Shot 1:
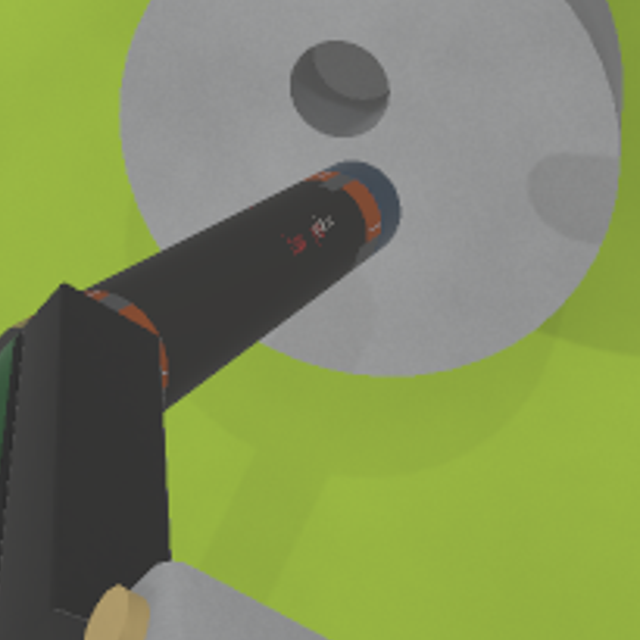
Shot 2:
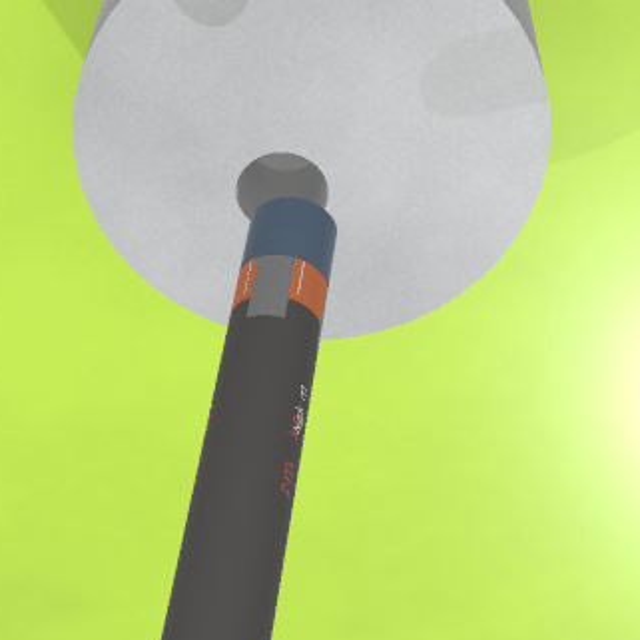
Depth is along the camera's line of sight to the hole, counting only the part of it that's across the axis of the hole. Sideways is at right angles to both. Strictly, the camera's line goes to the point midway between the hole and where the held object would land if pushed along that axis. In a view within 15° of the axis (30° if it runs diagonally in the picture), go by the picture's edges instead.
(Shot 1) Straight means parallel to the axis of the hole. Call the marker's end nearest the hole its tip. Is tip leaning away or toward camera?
away
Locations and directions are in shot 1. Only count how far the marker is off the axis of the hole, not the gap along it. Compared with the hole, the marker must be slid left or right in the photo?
Left
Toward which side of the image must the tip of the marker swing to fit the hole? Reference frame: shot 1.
Left
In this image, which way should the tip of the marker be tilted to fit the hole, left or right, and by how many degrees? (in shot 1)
Left, 10 degrees
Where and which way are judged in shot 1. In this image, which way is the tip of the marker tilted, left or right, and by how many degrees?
Right, 10 degrees
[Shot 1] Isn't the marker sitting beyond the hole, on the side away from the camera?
Yes
